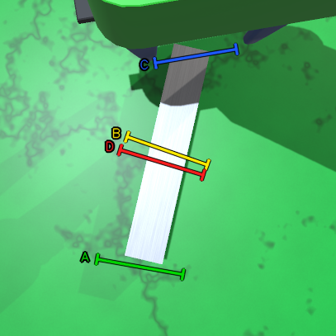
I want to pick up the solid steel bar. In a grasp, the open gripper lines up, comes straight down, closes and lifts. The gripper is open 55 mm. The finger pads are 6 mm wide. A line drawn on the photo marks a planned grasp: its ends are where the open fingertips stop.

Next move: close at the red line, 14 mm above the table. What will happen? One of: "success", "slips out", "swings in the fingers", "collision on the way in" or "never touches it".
success
